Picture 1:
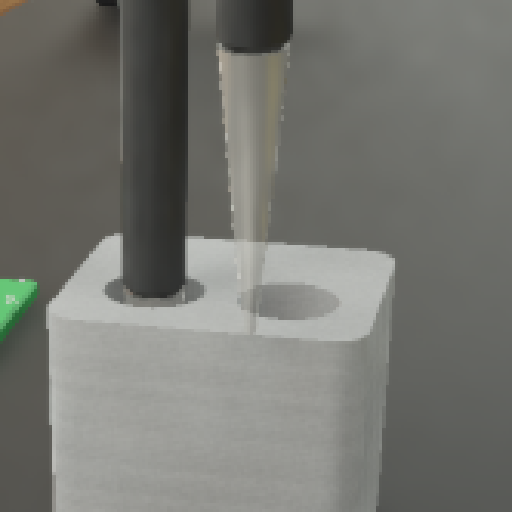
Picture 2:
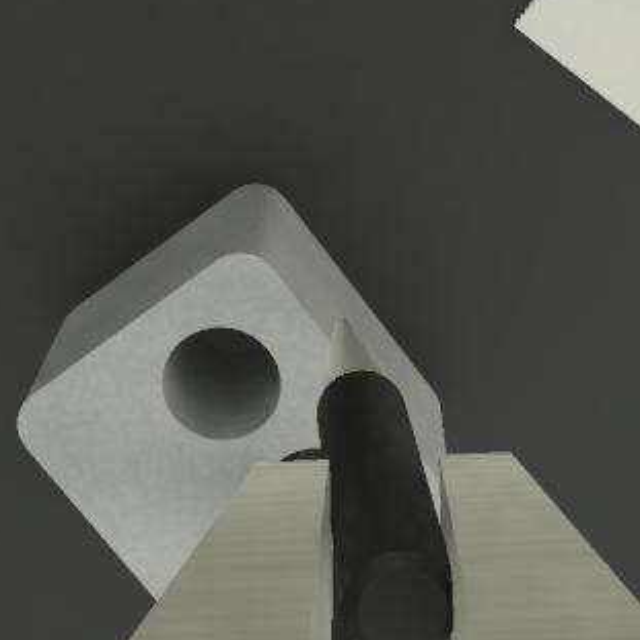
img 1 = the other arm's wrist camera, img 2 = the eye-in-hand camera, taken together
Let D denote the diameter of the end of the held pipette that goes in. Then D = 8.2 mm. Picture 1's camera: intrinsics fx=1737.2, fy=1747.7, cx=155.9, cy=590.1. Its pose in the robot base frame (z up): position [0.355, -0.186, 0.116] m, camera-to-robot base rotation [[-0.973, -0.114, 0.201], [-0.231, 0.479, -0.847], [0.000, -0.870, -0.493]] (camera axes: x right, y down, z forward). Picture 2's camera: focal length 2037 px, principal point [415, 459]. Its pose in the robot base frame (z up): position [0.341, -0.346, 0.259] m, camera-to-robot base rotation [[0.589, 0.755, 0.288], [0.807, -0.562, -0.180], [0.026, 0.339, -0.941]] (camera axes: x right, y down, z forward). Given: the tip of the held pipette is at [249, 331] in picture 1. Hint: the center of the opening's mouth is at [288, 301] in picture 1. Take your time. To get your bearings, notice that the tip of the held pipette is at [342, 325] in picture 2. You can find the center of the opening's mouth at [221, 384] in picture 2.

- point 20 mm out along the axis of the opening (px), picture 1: [294, 148]
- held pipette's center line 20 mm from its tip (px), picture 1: [251, 174]
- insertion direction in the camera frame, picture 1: [0.00, 0.87, 0.49]
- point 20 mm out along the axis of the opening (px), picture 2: [209, 442]
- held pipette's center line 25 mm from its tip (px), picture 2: [355, 383]
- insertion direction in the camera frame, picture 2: [-0.03, -0.34, 0.94]
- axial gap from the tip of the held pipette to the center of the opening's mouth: 1.4 mm
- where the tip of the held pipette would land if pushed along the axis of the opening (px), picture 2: [342, 321]
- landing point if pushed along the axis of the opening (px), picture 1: [249, 342]
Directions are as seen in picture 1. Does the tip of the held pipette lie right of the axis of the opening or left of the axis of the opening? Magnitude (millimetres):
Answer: 4.8 mm left
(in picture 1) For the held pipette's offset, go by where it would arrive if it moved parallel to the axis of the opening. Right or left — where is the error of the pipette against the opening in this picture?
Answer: Left
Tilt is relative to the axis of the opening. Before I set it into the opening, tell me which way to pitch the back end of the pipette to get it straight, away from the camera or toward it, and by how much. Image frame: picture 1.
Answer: Away from the camera by 4°
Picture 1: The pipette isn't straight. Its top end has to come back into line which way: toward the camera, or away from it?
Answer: away
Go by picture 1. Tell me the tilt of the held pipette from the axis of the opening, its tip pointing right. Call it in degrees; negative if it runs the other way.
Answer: +1
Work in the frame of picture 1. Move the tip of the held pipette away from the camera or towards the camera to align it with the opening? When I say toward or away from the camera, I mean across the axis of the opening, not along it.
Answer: away
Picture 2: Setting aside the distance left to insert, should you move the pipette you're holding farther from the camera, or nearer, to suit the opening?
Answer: Farther
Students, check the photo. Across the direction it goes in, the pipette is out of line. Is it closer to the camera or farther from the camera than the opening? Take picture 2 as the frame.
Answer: Closer
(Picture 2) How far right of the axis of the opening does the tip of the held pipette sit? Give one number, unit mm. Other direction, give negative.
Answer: +12.8
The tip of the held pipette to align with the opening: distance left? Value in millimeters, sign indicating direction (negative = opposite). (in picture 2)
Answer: +12.8
